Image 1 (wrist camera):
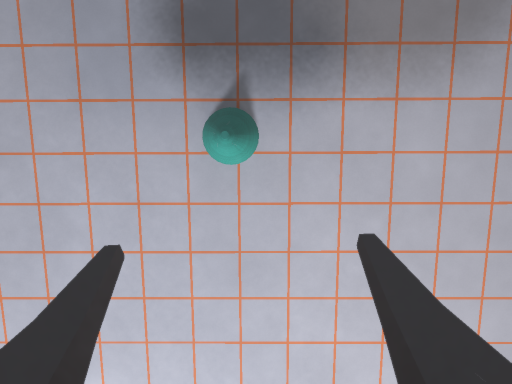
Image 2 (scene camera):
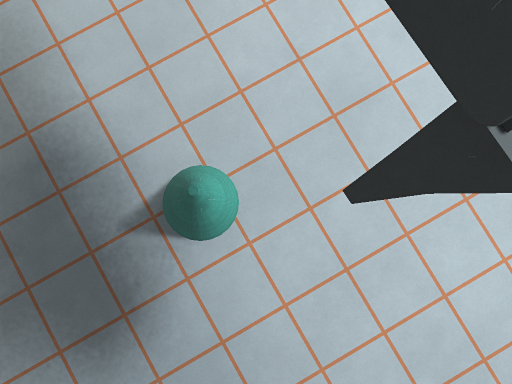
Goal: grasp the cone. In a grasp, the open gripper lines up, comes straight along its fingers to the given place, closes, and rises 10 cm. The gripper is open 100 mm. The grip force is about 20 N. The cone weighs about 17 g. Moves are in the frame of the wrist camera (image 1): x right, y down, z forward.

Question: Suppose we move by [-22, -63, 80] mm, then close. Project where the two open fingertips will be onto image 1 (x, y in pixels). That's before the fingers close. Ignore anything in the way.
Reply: [138, 134] and [287, 127]

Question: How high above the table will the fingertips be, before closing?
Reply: 12 mm

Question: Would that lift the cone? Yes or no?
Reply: Yes
